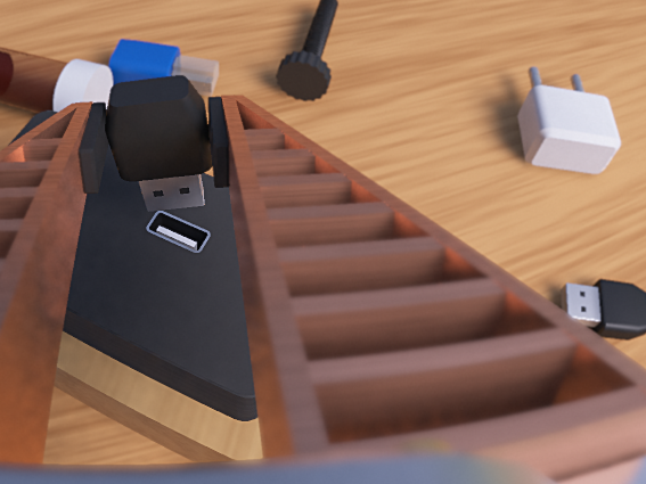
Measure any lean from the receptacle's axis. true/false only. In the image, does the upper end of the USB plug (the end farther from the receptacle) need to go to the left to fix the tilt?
false
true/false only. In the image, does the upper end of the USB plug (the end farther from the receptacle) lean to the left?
true
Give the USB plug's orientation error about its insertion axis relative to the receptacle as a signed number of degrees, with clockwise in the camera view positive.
-30°
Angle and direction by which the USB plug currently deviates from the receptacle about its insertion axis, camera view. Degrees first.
30° counterclockwise
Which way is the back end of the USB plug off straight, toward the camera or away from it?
Away from the camera, by 4°.
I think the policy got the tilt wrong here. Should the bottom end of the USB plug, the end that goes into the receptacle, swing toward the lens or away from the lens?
away
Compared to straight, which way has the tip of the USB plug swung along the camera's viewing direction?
Toward the camera
